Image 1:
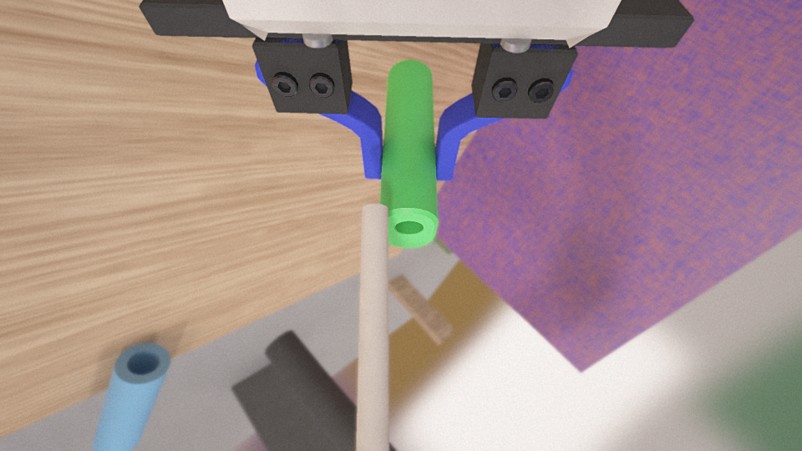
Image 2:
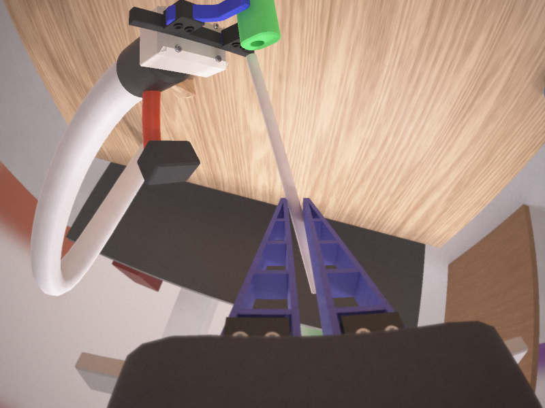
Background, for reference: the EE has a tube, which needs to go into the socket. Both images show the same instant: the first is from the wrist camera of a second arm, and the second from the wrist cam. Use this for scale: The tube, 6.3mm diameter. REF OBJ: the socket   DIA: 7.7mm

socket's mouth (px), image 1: (409, 228)
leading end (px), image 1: (374, 208)
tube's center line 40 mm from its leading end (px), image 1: (373, 393)
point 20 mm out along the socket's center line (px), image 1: (408, 301)
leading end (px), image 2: (251, 56)
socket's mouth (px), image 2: (257, 43)
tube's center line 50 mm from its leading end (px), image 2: (274, 134)
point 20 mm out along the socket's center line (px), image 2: (262, 77)
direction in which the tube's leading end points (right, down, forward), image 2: [-0.26, -0.96, 0.06]
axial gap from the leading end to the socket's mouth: 1 mm
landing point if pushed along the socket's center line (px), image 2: (250, 54)
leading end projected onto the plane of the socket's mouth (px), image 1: (375, 204)
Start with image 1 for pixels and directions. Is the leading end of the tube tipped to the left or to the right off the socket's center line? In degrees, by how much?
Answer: left, 3°
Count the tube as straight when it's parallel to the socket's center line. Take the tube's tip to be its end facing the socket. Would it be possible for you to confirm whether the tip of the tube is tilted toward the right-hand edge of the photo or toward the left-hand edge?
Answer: It is tilted toward the left-hand edge.
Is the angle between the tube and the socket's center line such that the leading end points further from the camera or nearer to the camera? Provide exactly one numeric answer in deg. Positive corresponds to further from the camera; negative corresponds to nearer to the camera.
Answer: -10
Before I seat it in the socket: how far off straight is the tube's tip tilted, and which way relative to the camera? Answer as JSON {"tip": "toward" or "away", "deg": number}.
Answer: {"tip": "toward", "deg": 10}
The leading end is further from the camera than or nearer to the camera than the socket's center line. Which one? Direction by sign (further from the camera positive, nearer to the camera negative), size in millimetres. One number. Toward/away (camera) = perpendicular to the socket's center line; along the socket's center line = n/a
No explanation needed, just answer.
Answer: -11
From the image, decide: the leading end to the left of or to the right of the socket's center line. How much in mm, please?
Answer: left, 9 mm
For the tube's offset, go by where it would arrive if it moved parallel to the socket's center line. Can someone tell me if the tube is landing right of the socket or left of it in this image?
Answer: It's landing left of it.
